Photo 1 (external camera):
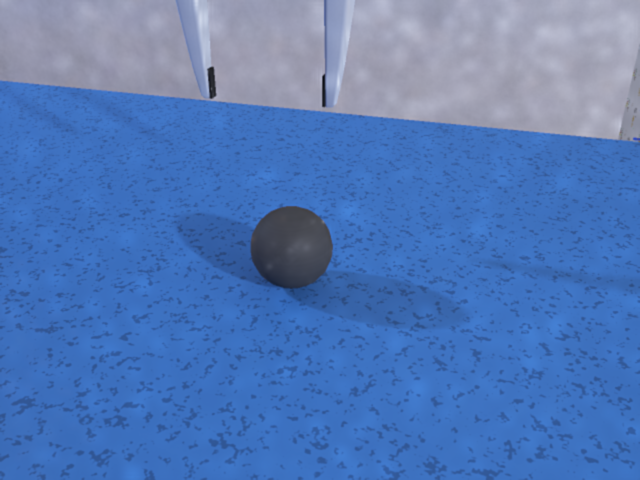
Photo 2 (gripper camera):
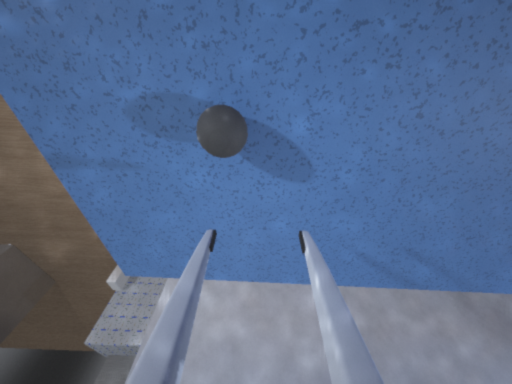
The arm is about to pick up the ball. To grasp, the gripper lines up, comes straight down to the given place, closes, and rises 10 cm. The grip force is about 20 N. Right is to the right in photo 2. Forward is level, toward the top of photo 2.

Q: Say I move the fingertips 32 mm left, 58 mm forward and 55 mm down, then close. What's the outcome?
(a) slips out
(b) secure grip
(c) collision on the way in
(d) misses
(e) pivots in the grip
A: b

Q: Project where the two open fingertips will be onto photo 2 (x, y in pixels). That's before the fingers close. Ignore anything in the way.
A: (182, 135) and (259, 136)

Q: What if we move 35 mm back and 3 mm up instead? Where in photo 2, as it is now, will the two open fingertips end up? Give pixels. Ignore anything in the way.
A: (220, 260) and (294, 261)

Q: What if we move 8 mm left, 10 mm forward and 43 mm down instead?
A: (214, 190) and (283, 190)
